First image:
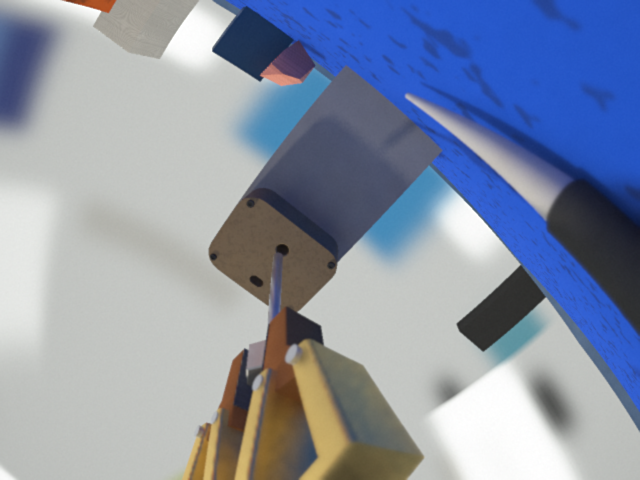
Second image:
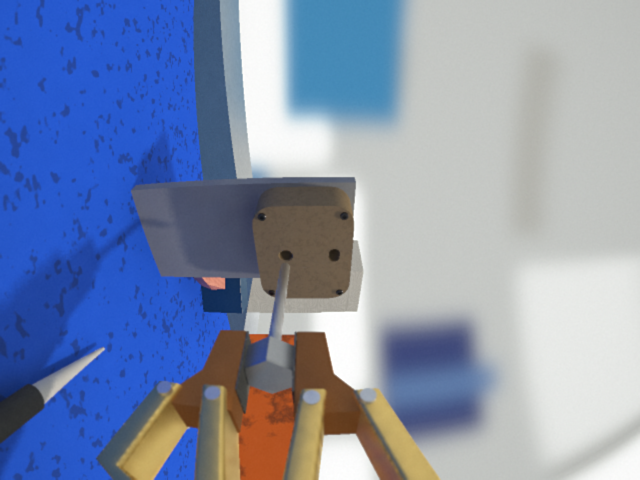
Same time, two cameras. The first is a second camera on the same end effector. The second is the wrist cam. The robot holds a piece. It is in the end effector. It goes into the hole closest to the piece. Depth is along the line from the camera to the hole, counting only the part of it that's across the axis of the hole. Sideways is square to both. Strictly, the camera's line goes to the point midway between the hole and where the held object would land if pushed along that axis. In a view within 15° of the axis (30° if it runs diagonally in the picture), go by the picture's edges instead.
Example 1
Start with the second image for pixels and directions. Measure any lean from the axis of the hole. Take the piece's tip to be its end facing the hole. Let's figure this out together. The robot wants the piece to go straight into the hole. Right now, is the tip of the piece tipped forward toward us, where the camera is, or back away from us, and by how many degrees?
Back away from us, 11.4 degrees.
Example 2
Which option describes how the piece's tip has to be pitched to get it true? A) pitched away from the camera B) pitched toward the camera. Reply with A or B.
B
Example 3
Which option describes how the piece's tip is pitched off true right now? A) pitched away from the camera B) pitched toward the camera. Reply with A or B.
A
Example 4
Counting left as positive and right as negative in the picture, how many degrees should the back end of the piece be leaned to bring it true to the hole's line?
-1.7°
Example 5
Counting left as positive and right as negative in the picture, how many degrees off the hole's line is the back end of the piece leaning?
1.7°
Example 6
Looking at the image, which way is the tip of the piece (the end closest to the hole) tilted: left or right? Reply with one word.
right
